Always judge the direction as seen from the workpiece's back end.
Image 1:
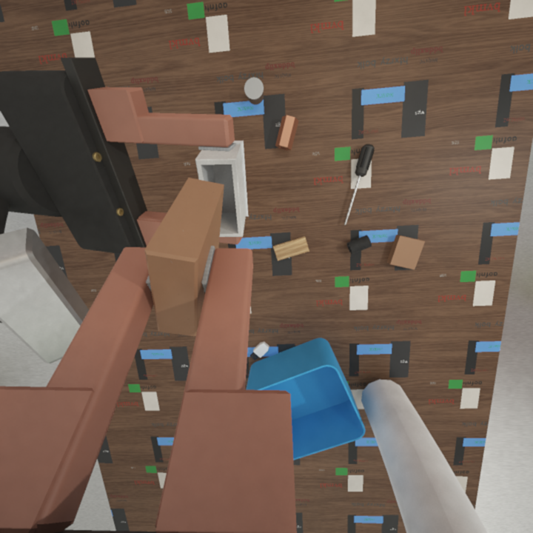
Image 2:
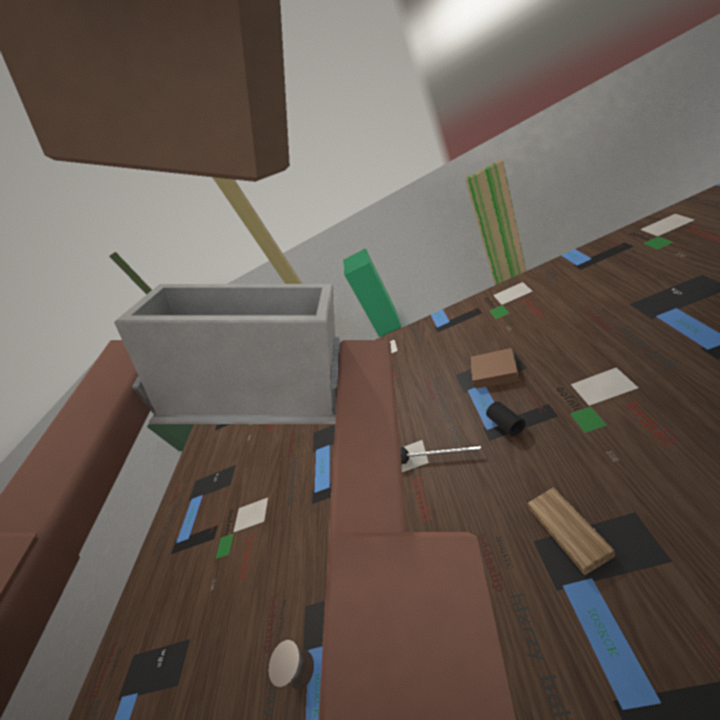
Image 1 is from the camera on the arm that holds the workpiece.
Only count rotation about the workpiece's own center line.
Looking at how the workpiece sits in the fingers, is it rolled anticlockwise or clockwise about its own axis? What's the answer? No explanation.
clockwise

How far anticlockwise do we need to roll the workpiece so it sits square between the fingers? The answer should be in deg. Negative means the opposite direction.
+11.0
